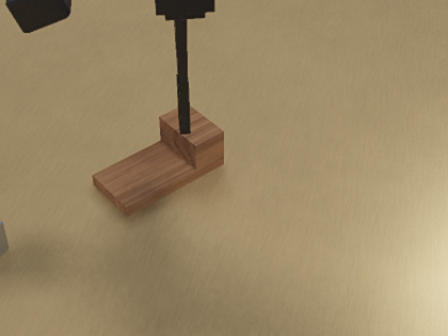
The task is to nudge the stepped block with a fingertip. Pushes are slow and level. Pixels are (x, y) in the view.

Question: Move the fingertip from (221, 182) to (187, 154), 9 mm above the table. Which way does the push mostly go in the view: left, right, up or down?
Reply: left

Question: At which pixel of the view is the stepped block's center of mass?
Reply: (172, 155)

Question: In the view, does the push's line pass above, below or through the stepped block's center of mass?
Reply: Above it

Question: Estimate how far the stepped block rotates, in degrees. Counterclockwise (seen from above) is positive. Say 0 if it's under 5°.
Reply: 23
